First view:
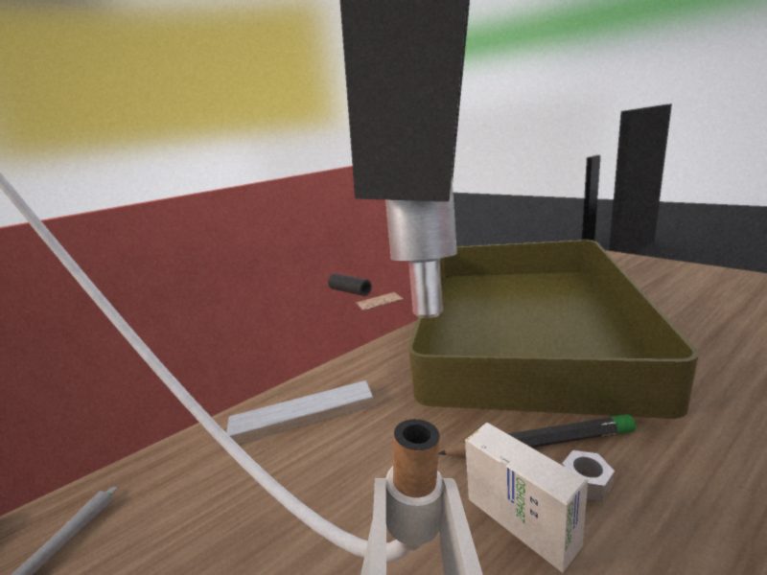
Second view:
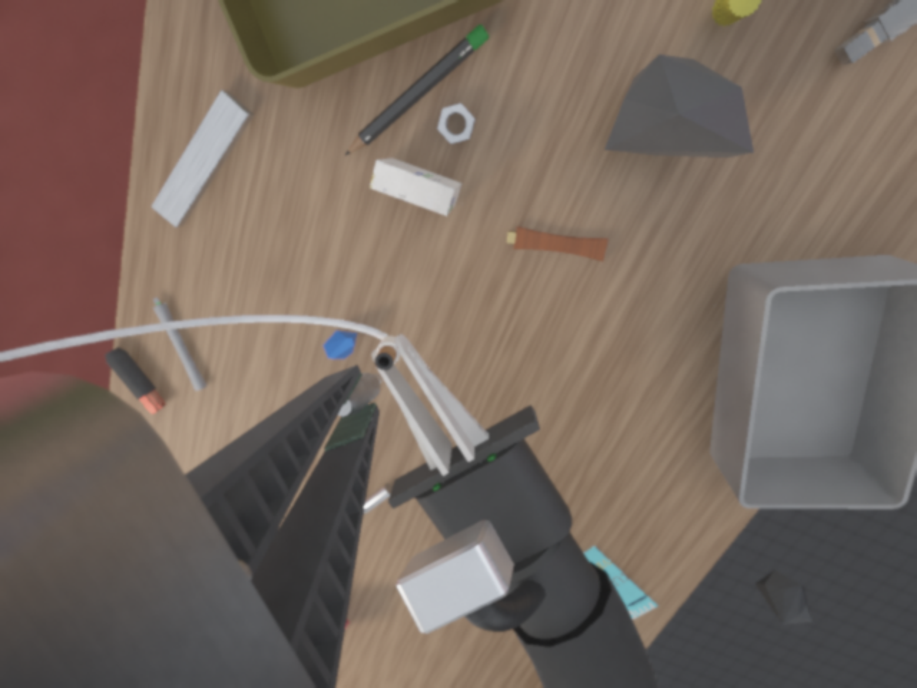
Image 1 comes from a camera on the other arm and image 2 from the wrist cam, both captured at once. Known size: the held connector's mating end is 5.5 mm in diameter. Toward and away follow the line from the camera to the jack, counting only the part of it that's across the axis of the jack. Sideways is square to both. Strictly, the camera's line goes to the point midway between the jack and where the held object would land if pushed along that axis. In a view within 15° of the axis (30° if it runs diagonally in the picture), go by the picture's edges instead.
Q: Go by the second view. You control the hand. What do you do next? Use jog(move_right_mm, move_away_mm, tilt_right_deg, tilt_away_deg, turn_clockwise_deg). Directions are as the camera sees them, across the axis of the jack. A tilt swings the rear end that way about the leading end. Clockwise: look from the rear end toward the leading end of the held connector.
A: jog(-0.3, 1.2, 11, 0, 0)
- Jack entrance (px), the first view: [416, 434]
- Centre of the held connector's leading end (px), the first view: [428, 315]
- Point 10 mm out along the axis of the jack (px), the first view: [418, 392]
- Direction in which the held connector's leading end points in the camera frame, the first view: [0.10, 0.98, 0.17]
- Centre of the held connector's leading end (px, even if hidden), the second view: [376, 379]
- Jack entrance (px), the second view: [384, 361]
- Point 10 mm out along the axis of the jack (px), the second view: [380, 368]
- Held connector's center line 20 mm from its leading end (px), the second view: [358, 392]
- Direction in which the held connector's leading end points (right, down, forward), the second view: [0.20, -0.20, 0.96]
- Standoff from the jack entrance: 26.3 mm
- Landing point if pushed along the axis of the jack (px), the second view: [385, 359]
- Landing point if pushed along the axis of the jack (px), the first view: [422, 432]
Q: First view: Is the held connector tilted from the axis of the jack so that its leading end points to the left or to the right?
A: Right
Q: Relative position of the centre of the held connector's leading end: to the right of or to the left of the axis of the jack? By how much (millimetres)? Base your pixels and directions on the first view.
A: 1.1 mm right
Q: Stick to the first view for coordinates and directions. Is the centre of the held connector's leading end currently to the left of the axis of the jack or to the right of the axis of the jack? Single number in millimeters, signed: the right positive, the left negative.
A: 1.1
